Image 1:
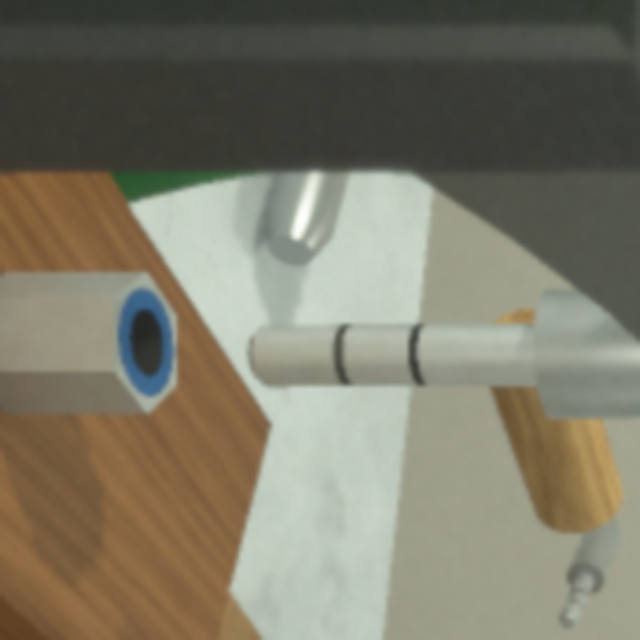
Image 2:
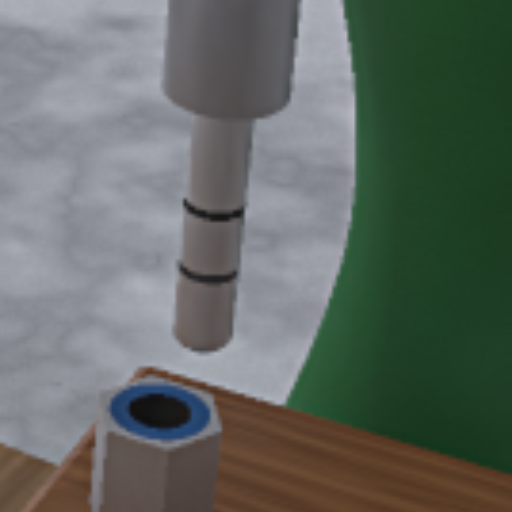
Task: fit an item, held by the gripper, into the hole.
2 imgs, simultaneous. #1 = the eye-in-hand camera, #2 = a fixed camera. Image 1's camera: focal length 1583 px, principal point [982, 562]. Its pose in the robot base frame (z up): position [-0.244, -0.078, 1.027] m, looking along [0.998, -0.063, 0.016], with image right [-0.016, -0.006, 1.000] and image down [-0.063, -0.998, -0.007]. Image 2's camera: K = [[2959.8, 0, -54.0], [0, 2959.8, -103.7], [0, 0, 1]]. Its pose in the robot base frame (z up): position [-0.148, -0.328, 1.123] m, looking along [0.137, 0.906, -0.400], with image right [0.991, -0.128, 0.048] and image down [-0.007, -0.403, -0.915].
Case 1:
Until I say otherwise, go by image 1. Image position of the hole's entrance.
[146, 342]

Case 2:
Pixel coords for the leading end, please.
[256, 356]

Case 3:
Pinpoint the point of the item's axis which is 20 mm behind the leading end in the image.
[452, 355]

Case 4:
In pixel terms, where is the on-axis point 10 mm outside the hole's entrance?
[247, 342]

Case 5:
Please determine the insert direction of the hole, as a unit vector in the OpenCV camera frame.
[-1.00, 0.01, -0.02]

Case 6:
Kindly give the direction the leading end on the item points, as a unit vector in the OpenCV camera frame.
[-1.00, 0.01, -0.02]

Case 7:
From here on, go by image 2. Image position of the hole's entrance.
[159, 411]

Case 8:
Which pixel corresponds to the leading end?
[201, 341]

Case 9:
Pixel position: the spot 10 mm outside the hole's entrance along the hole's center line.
[167, 332]

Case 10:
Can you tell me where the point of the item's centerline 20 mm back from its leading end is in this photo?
[217, 176]

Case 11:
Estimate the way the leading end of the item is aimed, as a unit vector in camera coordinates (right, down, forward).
[-0.05, 0.92, 0.40]

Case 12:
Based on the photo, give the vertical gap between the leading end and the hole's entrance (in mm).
9.4

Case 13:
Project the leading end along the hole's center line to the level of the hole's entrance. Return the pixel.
[194, 416]

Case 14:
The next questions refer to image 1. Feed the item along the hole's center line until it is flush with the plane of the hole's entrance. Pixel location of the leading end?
[164, 356]

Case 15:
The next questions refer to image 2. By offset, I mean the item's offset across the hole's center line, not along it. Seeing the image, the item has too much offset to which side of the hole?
The right

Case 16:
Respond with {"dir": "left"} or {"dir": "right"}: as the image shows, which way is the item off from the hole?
{"dir": "right"}

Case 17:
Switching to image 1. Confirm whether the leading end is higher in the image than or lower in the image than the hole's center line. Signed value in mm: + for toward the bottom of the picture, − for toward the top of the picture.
1.4

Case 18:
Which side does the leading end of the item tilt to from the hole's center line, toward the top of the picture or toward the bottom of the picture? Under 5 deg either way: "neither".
neither

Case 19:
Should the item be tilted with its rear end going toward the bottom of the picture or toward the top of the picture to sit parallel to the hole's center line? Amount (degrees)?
0 deg
